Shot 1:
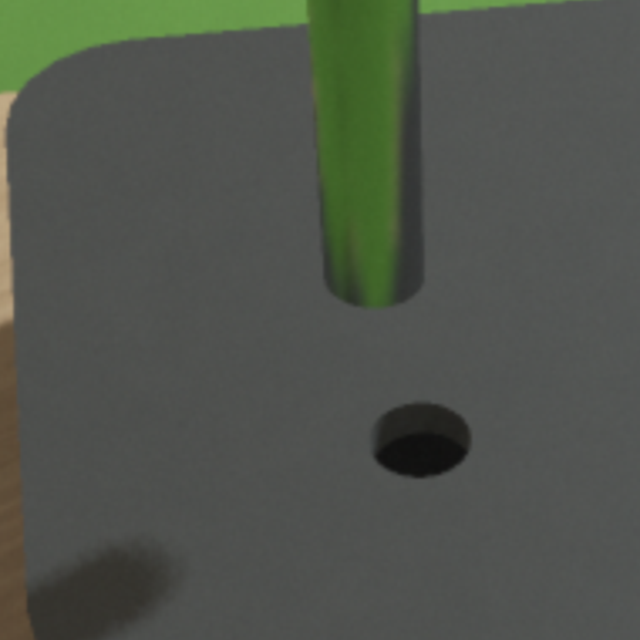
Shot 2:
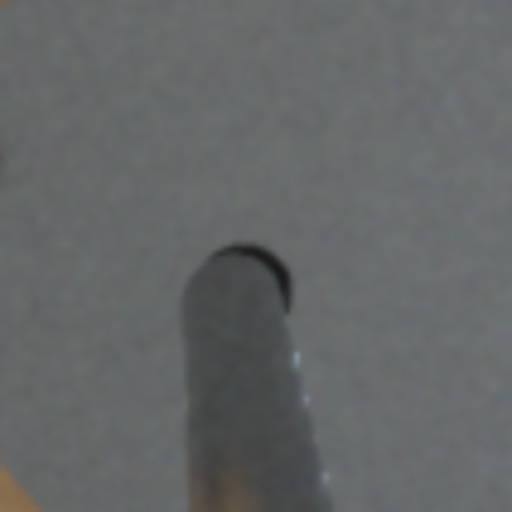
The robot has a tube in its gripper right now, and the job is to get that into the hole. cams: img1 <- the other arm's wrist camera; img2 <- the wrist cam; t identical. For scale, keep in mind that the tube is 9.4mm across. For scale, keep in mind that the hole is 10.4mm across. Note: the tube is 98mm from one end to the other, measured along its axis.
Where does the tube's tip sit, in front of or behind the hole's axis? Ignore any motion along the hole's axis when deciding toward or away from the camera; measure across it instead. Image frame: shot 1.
Behind
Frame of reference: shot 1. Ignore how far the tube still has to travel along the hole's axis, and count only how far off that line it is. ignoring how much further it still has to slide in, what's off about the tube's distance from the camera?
it's too far
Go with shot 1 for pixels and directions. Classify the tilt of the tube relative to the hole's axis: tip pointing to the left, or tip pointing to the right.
Left
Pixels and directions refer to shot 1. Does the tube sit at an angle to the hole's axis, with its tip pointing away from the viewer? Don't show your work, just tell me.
No
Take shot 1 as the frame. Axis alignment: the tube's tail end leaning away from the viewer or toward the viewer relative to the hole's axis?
Away
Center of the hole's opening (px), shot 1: (420, 439)
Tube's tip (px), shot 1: (374, 276)
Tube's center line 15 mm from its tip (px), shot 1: (368, 142)
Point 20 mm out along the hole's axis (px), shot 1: (409, 294)
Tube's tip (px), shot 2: (231, 303)
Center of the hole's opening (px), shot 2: (243, 293)
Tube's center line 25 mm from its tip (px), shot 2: (240, 370)
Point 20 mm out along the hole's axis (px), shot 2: (232, 343)
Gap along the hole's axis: 20 mm
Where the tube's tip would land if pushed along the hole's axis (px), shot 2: (242, 256)
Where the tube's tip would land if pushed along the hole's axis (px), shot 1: (387, 426)
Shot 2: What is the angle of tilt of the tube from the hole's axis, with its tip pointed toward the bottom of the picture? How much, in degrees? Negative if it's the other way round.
1
